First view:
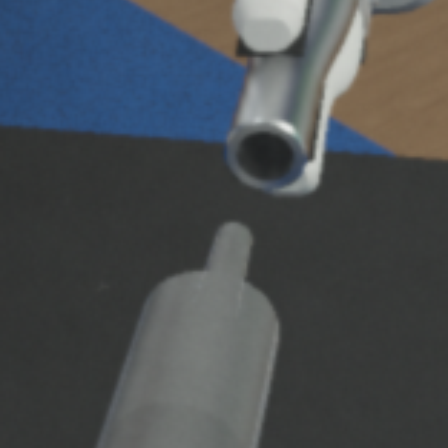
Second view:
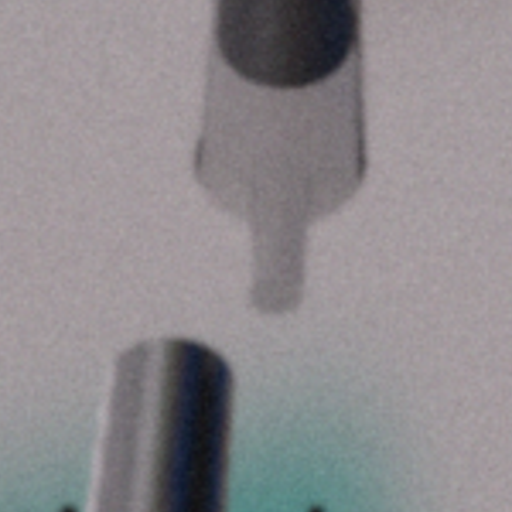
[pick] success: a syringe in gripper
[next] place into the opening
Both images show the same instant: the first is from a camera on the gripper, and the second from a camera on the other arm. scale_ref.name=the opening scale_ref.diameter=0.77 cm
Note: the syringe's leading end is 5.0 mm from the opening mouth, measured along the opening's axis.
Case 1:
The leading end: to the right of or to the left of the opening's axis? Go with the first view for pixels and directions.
Left
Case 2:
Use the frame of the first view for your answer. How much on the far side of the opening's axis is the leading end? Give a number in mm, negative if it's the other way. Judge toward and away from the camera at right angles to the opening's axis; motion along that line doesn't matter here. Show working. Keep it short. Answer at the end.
The first view: leading end at (234,237), opening at (265,156)
The second view: leading end at (276,296), opening at (171,381)
Let g be the gap along the axis, d the offset away from the first view's camera, and s the offset to the right in the first view
s ≈ -1.3 mm
In the first view it looks 11.4 mm out along the axis: 0.53 g + 0.85 d + 0.01 s = 11.4
In the second view it looks 8.4 mm across the axis (right is positive): 0.88 d + 0.48 s = 8.4
Solving: g = 5.1 mm, d = 10.3 mm
So: 10.3
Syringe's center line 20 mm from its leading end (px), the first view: (210,328)
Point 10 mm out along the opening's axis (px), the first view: (255,196)
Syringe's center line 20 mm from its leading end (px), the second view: (281,160)
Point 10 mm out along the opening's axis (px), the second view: (179,304)
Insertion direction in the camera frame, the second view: [0.13, 0.51, -0.85]
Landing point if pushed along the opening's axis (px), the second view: (274,335)
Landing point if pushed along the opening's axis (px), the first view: (239,216)
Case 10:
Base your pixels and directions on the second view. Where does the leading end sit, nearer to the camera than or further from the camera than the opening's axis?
Nearer
